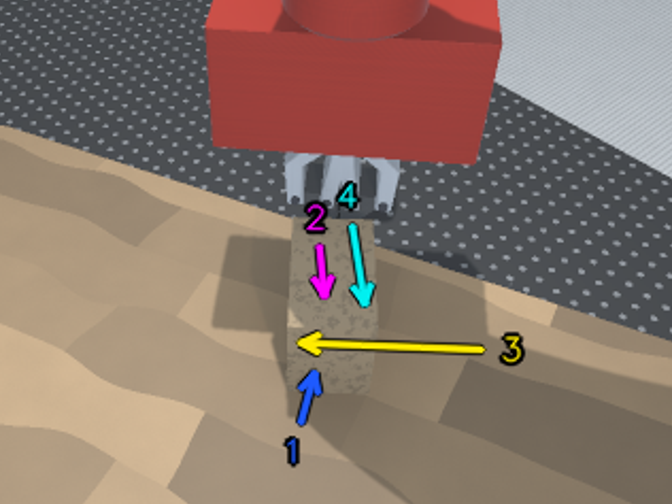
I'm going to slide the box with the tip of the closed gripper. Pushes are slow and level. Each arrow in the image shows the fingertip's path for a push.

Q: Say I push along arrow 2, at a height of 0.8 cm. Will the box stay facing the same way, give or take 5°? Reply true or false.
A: true
